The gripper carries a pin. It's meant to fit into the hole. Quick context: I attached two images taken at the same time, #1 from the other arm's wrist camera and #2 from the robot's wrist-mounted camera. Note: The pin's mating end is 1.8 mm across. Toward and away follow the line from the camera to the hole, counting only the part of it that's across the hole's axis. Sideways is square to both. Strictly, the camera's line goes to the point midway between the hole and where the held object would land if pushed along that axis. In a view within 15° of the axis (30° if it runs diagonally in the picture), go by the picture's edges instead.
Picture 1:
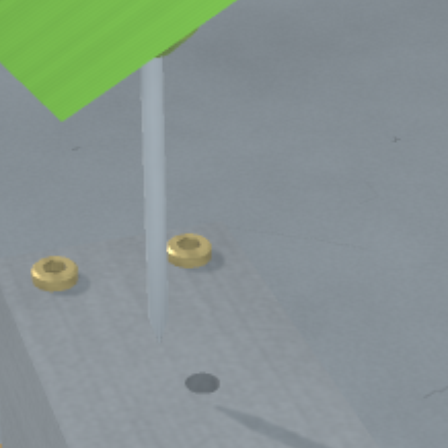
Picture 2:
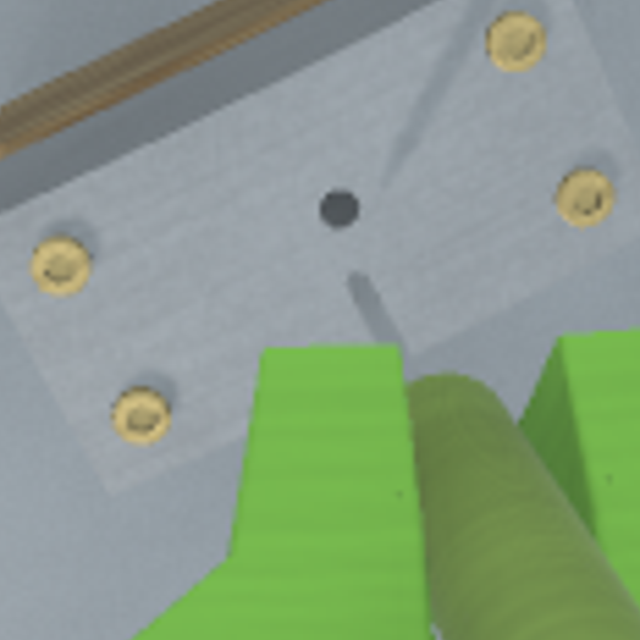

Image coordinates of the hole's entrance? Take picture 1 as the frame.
(202, 383)
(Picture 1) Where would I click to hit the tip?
(159, 341)
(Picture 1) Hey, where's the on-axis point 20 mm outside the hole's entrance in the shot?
(203, 186)
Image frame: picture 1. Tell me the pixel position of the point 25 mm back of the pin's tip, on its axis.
(151, 84)
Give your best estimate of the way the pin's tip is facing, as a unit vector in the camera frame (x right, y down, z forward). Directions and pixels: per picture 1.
[0.05, 0.87, 0.49]
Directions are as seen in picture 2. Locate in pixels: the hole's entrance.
(339, 209)
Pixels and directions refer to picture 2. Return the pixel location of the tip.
(352, 272)
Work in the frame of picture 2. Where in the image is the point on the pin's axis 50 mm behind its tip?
(537, 625)
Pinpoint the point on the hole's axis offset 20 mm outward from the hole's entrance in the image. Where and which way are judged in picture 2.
(385, 287)
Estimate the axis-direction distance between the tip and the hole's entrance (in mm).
4.4 mm
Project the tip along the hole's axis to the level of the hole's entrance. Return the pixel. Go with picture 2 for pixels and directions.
(343, 256)
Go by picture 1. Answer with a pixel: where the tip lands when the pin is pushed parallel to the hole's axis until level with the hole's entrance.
(159, 382)
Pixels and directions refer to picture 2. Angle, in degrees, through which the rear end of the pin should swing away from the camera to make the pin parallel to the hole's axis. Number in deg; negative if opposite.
-1
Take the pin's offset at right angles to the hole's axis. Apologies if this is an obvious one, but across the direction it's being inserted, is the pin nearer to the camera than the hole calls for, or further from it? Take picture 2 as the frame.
further
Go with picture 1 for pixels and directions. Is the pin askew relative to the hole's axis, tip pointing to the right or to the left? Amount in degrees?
right, 1 degree
